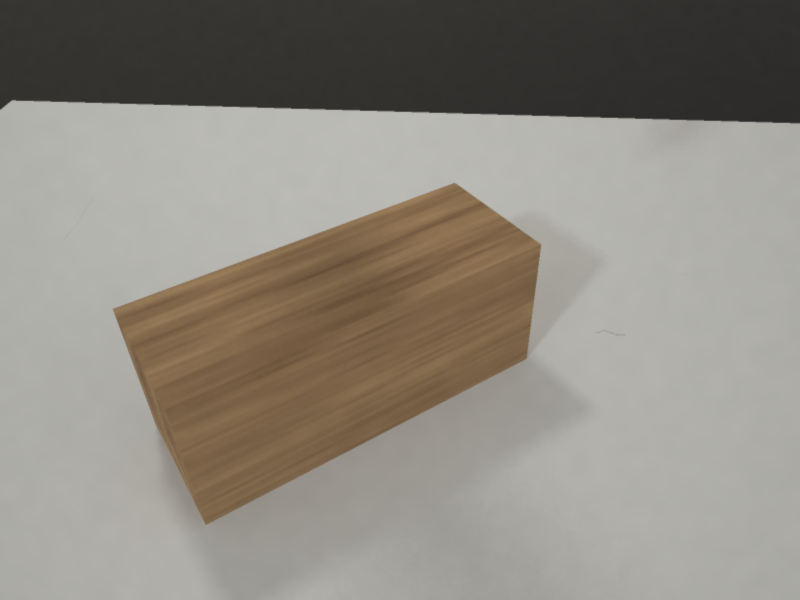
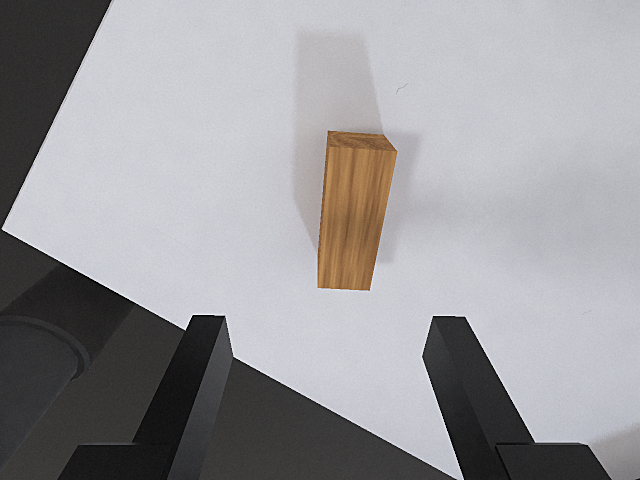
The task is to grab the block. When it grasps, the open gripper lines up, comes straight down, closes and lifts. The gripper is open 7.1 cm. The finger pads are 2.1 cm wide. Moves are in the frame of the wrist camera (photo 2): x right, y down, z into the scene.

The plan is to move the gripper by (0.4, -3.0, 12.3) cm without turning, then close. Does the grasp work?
Yes.
